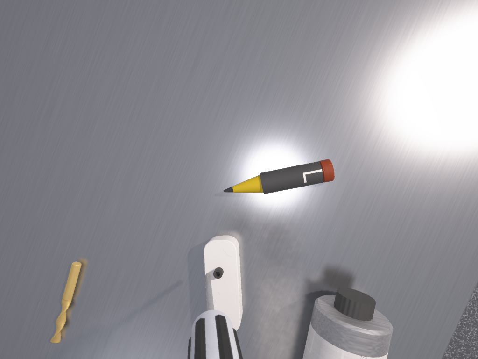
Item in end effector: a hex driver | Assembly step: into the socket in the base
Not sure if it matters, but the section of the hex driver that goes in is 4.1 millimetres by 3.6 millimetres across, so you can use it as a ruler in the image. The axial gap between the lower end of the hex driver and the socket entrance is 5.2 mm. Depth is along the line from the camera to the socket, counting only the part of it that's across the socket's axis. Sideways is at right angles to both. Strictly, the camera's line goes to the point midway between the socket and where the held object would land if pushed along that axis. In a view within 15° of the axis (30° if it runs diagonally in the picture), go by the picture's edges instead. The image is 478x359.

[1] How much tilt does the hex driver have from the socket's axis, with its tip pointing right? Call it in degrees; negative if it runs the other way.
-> -11.2

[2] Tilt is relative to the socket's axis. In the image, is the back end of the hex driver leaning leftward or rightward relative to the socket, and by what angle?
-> Rightward, 11.2°

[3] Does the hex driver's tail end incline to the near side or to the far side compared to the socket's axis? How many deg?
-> 7.8° to the near side

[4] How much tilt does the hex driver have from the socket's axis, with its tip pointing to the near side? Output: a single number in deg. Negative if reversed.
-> -7.8

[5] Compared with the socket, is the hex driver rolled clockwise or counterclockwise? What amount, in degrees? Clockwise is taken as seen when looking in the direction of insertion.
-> Unclear from this view: probably between 29.0° clockwise and 17.0° counterclockwise. I'd look again from closer, or from another side.

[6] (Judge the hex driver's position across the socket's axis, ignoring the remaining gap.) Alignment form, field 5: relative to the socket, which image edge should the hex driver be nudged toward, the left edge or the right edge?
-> Right edge

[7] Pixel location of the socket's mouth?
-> [217, 274]

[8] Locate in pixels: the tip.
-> [207, 275]

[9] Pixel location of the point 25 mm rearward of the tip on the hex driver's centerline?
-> [208, 286]

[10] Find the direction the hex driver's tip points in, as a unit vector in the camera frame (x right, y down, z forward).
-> [-0.13, 0.01, 0.99]

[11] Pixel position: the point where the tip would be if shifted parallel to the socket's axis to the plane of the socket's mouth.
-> [209, 273]
